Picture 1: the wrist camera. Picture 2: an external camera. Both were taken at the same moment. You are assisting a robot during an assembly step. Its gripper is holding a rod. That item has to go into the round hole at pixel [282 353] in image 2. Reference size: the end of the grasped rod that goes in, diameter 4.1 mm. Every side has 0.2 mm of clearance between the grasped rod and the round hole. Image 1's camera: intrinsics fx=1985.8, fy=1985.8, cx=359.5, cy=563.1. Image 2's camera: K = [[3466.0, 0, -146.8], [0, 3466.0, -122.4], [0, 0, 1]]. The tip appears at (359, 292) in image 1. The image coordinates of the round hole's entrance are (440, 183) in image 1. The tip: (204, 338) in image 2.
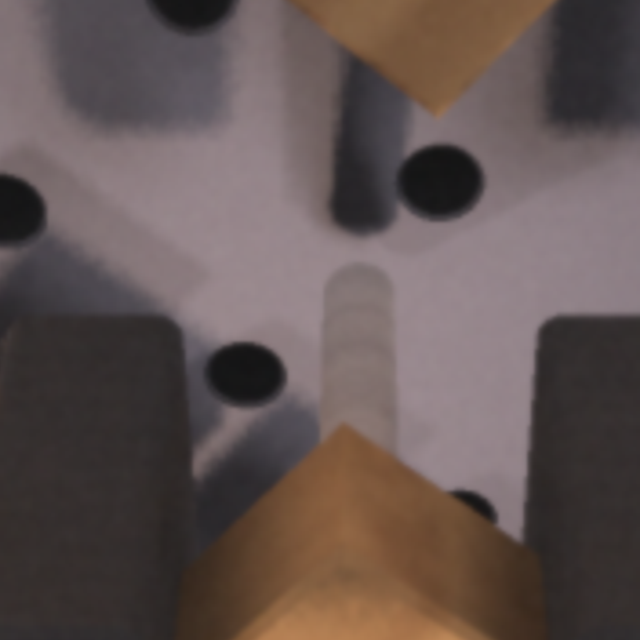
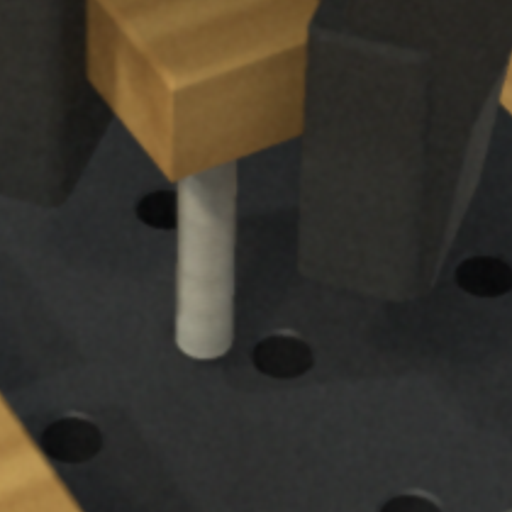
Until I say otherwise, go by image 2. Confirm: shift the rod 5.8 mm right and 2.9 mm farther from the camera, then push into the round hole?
Yes. It's already straight, so go ahead.
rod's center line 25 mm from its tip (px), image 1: (359, 586)
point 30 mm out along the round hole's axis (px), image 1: (460, 522)
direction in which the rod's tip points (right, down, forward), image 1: [0.00, -0.66, 0.75]
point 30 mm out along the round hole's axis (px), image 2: (294, 53)
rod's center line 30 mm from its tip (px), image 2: (209, 31)
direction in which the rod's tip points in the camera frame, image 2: [0.05, 0.78, 0.62]
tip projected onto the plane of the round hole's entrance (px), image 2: (203, 378)
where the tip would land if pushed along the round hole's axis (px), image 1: (359, 251)
